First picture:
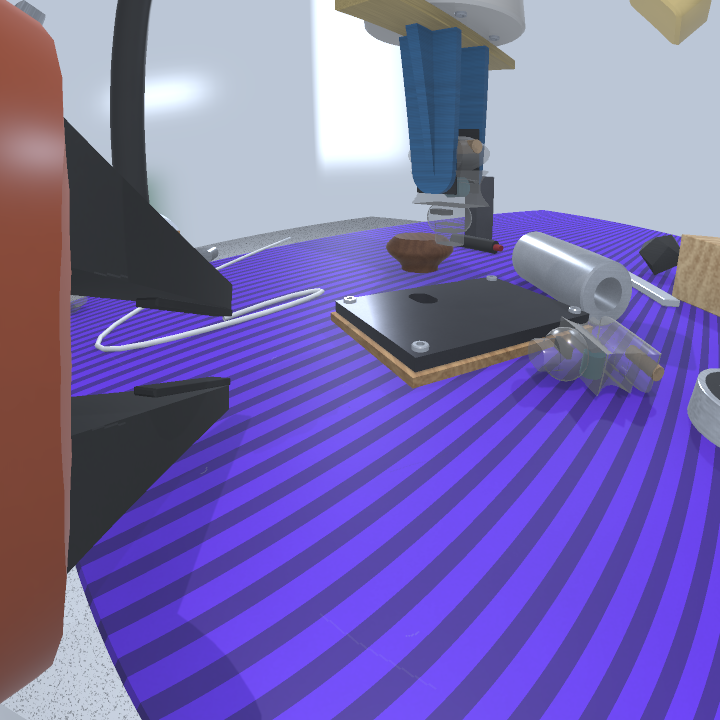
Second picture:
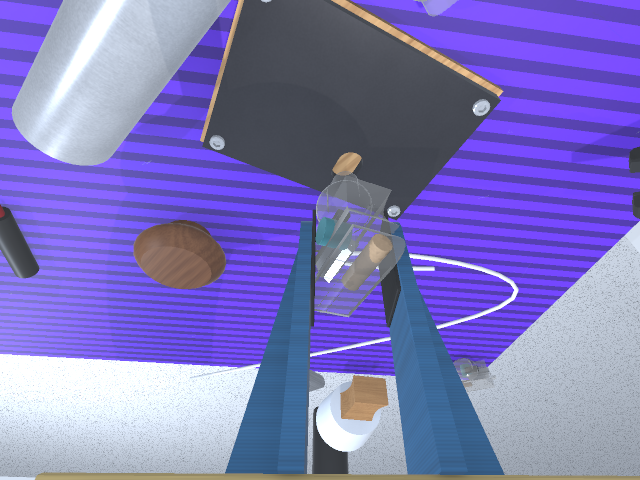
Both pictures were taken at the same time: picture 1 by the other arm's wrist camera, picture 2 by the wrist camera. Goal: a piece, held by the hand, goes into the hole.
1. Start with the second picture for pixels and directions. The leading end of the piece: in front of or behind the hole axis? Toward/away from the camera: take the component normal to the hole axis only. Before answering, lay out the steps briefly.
The second picture: tip at [341, 186], hole at [347, 168]
The first picture: tip at [449, 243], hole at [423, 298]
Let g be the gap along the axis, d the offset away from the second picture's camera, and s the offset to the right in the second picture
s ≈ -2.7 mm
In the second picture it looks 6.6 mm out along the axis: 0.58 g + 0.81 d + 0.01 s = 6.6
In the first picture it looks 26.1 mm out along the axis: 0.95 g + 0.13 d - 0.27 s = 26.1
Solving: g = 28.4 mm, d = -12.1 mm
So: In front
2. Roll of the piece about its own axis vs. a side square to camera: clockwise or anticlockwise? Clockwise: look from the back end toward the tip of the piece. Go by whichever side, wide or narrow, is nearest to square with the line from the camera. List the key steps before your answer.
Across its tip, its midline runs from [331, 182] to [352, 189]
Square to the camera, that would run from [330, 187] to [353, 184]
So it's rolled about 29° clockwise
So: Clockwise
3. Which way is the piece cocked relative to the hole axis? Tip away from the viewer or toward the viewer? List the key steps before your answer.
Tip at [341, 186]
30 mm back along its center line: [347, 245]
If it were straight, that would be at [345, 243]
The difference has a component of 2.2 px away from the viewer
At about 2.06 px/mm, that's 2.2 / 2.06 = 1.1 mm
Its back end leans asin(1.1 / 30) = 2° that way, so its tip points toward the viewer
So: Toward
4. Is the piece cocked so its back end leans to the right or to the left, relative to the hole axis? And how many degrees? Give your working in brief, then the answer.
Tip at [341, 186]
30 mm back along its center line: [347, 245]
If it were straight, that would be at [345, 243]
The difference has a component of 1.9 px to the right
At about 3.06 px/mm, that's 1.9 / 3.06 = 0.6 mm
Its back end leans asin(0.6 / 30) = 1° that way, so its tip points to the left
So: Right, 1°
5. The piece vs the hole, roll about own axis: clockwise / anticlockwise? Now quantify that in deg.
Anticlockwise, 4°
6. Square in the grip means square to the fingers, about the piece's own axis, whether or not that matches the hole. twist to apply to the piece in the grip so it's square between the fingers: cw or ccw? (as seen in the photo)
ccw
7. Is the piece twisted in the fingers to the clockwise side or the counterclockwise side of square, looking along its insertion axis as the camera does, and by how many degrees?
the clockwise side, 21 degrees
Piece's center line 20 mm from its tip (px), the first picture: [448, 201]
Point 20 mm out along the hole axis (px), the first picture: [423, 258]
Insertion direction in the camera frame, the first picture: [0.03, 0.90, 0.44]
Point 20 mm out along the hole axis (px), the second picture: [349, 196]
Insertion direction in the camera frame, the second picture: [0.00, -0.72, 0.70]
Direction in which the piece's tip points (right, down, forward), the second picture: [-0.02, -0.74, 0.67]
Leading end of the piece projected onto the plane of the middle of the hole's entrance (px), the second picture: [339, 146]
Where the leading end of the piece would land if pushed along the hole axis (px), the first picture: [447, 300]
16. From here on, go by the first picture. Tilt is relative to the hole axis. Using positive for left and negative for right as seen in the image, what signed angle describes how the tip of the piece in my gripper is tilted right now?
-2°
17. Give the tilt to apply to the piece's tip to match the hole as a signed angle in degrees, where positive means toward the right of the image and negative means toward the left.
-2°
